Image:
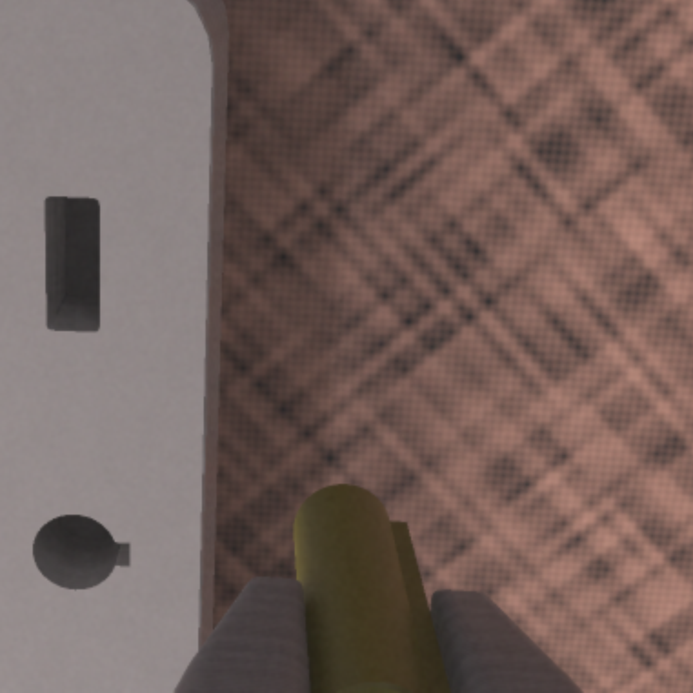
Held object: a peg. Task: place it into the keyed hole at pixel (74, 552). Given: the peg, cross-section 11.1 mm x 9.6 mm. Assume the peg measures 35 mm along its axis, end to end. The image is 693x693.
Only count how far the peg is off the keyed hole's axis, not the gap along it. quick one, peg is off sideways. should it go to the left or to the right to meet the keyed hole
to the left
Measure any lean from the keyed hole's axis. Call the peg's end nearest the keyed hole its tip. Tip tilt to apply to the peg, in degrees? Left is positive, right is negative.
-2°
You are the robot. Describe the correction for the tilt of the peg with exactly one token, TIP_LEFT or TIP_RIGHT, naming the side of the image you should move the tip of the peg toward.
TIP_RIGHT
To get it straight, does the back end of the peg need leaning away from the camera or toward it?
Away from the camera
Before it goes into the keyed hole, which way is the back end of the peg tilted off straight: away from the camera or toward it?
The back end is tilted 3° toward the camera.
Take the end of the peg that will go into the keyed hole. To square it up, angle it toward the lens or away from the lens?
Toward the lens
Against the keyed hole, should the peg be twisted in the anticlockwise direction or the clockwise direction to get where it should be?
anticlockwise
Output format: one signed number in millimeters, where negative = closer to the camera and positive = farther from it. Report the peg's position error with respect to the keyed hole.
-22.1
